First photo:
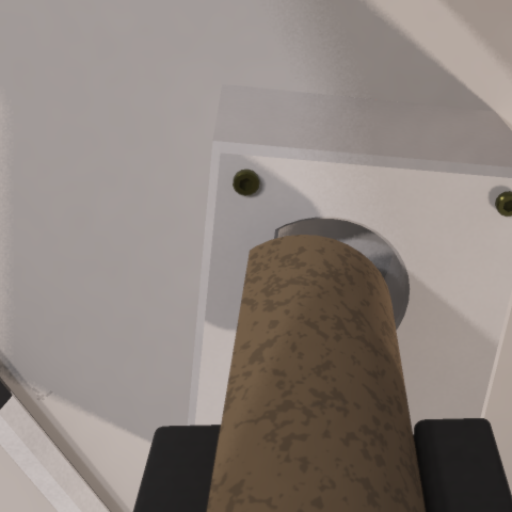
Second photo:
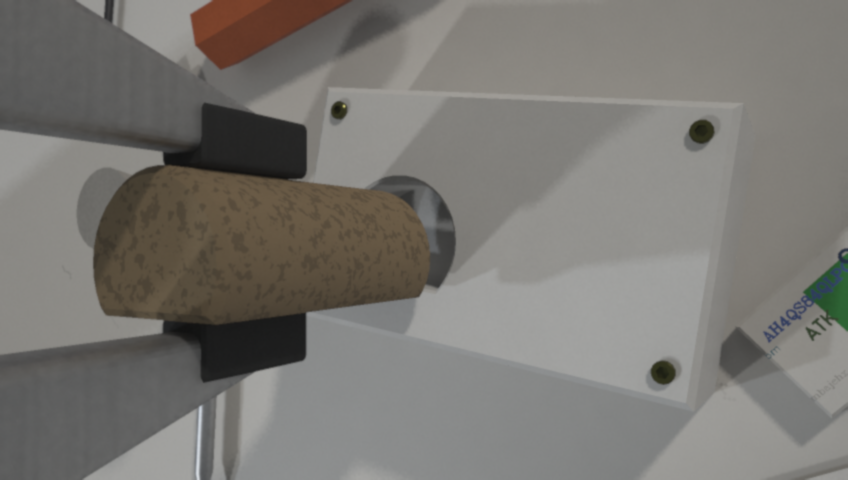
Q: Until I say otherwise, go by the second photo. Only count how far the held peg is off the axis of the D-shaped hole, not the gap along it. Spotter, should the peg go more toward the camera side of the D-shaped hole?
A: Yes
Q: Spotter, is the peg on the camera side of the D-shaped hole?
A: No
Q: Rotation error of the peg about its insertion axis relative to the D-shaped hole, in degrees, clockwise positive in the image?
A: -8
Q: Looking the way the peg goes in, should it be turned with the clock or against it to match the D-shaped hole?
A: With it
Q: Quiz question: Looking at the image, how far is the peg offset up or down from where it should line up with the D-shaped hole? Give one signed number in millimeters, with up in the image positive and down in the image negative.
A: -3.2 mm
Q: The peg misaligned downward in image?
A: Yes
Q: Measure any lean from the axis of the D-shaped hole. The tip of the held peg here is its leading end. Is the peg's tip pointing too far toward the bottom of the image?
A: No
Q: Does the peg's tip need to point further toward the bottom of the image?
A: Yes
